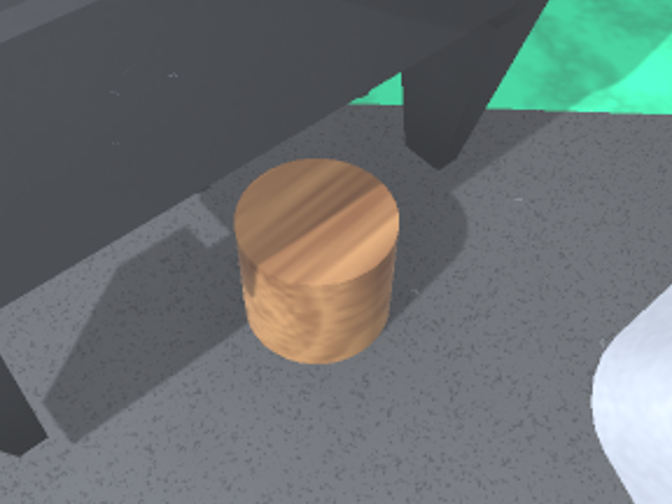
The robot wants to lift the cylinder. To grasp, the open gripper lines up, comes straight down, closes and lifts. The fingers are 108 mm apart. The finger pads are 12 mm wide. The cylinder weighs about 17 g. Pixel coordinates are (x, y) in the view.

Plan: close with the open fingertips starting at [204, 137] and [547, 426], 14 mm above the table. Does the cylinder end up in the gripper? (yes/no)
yes
